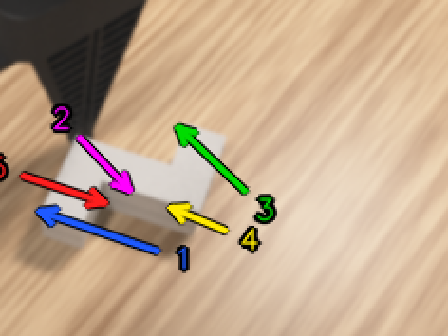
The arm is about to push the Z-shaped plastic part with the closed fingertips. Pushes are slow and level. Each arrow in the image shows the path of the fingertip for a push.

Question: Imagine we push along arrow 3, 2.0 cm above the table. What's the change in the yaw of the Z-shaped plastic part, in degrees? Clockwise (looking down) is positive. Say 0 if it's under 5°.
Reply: -33
